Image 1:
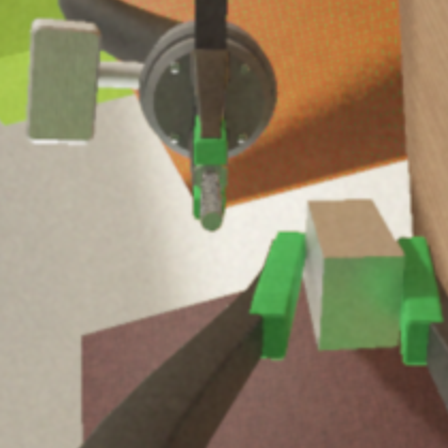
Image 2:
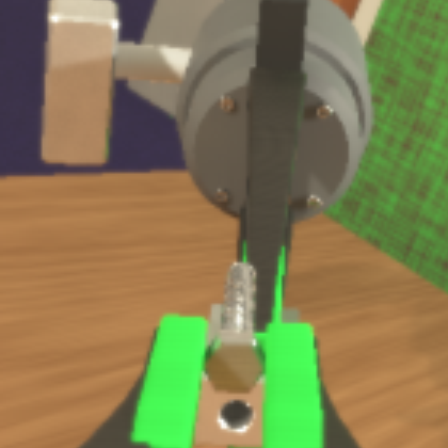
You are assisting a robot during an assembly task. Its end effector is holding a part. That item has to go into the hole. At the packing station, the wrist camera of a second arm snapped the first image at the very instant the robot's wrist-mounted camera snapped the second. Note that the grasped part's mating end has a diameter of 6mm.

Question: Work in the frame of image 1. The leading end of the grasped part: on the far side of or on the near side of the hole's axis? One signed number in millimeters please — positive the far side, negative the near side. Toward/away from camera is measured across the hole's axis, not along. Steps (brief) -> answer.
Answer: Image 1: leading end at [211, 222], hole at [339, 228]
Image 2: leading end at [241, 275], hole at [236, 415]
Let g be the gap along the axis, d the offset away from image 1's camera, and s the offset to the right in image 1
s ≈ -31.8 mm
In image 1 it looks 13.5 mm out along the axis: 0.4 g - 0.9 d - 0.2 s = 13.5
In image 2 it looks -27.2 mm out along the axis: 0.48 g + 0.13 d + 0.87 s = -27.2
Solving: g = 2.8 mm, d = -6.7 mm
So: -6.7

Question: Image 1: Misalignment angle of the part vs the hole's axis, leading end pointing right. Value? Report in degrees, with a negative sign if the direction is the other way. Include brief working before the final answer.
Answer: Leading end at [211, 222]
30 mm back along its center line: [211, 187]
If it were straight, that would be at [215, 185]
The difference has a component of 4.0 px left
At about 3.51 px/mm, that's 4.0 / 3.51 = 1.1 mm
Its rear end leans asin(1.1 / 30) = 2° that way, so its leading end points right
So: +2
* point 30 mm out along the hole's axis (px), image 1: [325, 191]
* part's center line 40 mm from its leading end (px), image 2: [234, 357]
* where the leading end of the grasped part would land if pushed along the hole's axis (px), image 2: [241, 271]
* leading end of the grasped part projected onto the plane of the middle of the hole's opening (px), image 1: [211, 226]

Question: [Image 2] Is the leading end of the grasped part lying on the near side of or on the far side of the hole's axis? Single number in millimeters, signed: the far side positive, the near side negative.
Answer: -32.4

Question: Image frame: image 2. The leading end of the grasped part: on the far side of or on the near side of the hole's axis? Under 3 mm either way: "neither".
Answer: near side
